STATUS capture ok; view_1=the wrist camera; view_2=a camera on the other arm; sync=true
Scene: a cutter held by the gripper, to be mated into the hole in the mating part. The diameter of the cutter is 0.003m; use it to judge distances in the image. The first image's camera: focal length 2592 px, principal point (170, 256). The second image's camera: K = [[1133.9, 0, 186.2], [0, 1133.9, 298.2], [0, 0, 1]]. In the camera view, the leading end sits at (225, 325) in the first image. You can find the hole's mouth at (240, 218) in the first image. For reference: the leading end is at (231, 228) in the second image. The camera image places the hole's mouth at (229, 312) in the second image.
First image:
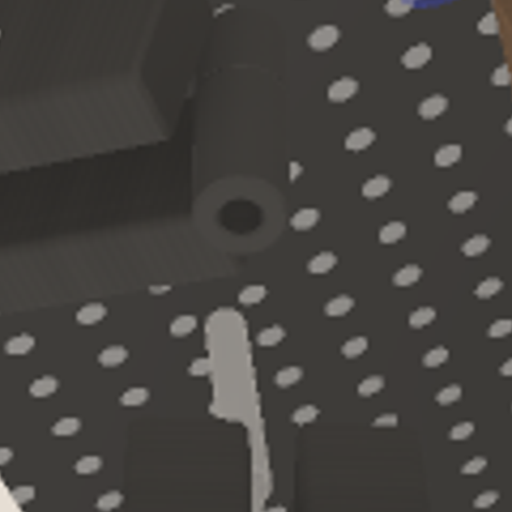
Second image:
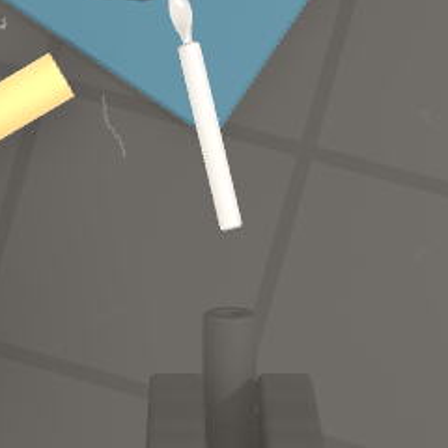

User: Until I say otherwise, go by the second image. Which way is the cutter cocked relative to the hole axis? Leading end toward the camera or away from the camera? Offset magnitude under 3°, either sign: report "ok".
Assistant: toward
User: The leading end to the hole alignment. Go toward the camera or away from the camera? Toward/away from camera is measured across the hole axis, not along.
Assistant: away
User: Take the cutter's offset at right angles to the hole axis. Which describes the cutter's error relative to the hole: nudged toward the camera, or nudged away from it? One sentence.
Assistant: It's nudged toward the camera.
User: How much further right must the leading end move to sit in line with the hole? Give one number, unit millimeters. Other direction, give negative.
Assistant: -0.1
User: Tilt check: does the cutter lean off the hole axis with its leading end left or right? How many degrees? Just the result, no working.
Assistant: right, 14°
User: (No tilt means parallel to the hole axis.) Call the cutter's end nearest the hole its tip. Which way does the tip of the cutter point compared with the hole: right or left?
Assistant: Right
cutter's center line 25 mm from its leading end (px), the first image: (248, 483)
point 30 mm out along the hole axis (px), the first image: (240, 489)
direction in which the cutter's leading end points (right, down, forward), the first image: [-0.04, -0.38, 0.92]
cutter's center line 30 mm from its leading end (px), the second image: (180, 12)
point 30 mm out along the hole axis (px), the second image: (231, 95)
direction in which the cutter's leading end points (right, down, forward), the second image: [0.23, 0.97, 0.05]
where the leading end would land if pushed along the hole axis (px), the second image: (231, 314)
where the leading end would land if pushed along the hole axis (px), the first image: (226, 224)
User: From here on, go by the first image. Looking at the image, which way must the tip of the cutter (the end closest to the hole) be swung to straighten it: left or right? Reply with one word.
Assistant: right
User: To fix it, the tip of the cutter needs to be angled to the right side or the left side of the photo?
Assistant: It needs to be angled to the right side.
